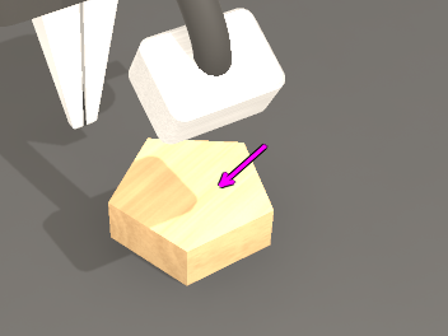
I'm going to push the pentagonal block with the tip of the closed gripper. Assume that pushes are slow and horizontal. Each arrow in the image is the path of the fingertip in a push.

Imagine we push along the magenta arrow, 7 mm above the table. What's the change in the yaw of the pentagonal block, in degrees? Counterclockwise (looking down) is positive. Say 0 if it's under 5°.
0
